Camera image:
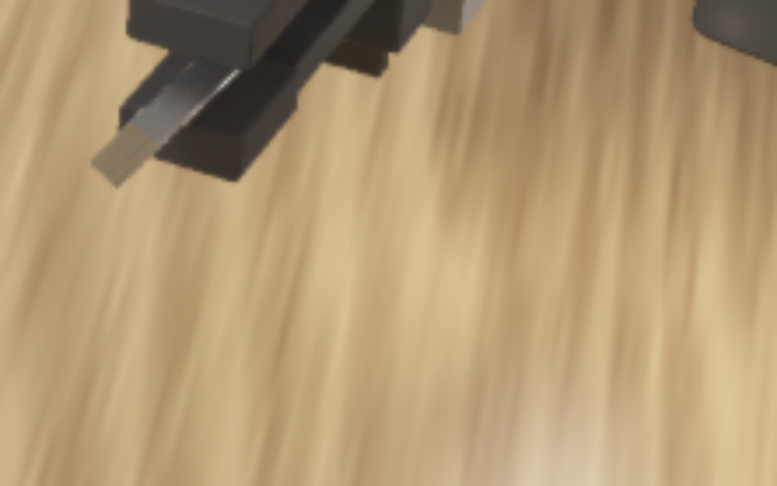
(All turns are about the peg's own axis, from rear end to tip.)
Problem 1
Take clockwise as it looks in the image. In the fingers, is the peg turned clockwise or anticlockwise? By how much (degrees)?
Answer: 31.6 deg clockwise

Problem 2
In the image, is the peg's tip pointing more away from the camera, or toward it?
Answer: toward

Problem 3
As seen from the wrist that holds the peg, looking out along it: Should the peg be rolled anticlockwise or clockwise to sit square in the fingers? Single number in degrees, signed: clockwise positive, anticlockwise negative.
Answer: 31.6

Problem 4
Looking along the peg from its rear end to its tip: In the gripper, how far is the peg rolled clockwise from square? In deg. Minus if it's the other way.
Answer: -31.6

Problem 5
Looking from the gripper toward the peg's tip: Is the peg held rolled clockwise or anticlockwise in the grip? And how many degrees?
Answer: 31.6 deg anticlockwise
